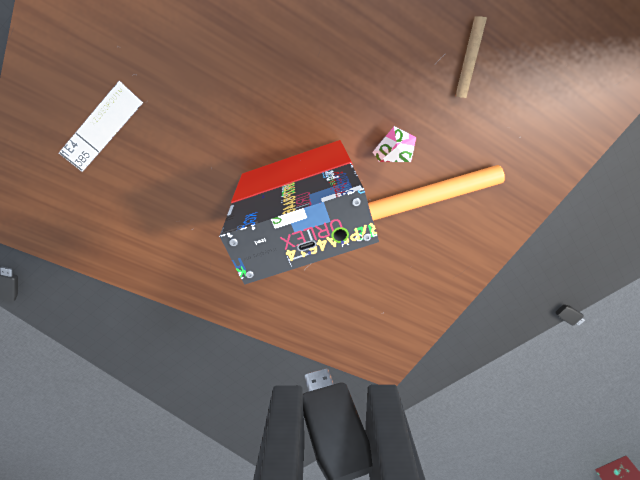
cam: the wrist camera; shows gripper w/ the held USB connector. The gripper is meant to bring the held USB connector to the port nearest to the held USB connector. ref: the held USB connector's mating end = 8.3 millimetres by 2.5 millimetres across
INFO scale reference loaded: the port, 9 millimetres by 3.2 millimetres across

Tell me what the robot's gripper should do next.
Tilt the held USB connector's tail end 13° left and 12° toward the camera, pivoting on its tip. Turn it 18° counterclockwise, as seen from its tail end. Then push it straight in.
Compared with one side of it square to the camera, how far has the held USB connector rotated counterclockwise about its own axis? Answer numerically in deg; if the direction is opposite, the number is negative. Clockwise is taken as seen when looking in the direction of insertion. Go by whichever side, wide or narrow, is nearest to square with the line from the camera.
-12
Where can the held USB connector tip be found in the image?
(316, 372)
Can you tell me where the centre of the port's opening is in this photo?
(306, 245)
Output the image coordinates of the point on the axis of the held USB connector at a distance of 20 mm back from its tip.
(337, 433)
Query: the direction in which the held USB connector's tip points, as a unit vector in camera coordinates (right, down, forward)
[-0.30, -0.60, 0.74]
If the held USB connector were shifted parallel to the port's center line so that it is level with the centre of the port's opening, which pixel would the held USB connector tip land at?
(306, 245)
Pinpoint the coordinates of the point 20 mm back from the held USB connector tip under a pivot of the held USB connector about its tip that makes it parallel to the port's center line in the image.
(320, 428)
